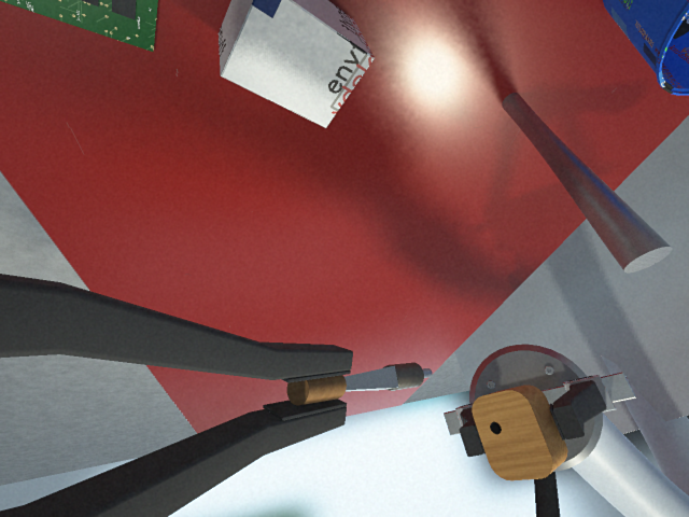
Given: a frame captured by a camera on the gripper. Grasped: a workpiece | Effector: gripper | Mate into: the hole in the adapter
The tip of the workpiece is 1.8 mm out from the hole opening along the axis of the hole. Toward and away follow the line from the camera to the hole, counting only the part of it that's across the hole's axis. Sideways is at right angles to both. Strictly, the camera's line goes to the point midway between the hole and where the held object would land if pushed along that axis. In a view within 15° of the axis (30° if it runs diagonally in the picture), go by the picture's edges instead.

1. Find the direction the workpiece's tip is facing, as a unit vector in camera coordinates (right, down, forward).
[0.72, 0.14, 0.68]

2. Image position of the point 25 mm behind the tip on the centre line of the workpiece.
[388, 378]

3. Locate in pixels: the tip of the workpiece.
[428, 372]

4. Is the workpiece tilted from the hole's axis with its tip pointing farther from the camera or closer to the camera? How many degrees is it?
1° closer

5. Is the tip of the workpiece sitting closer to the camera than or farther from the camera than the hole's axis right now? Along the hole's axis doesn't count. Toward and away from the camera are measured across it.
farther

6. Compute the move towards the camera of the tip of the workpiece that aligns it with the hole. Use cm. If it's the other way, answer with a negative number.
1.75

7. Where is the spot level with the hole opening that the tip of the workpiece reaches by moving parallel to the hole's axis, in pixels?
[431, 372]

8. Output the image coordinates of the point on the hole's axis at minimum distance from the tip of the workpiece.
[493, 429]

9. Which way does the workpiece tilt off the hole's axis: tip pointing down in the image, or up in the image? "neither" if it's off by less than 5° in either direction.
neither

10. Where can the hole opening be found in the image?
[495, 428]

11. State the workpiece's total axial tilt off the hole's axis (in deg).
1
